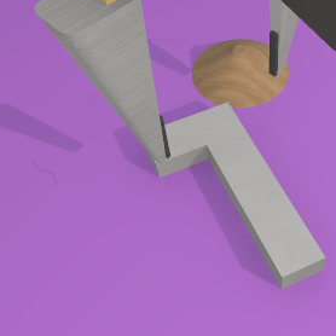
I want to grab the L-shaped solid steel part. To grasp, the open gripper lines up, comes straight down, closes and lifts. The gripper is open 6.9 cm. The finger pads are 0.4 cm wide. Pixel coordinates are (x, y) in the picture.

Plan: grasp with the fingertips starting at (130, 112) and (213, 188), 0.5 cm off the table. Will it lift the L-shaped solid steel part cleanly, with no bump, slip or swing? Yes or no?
Yes
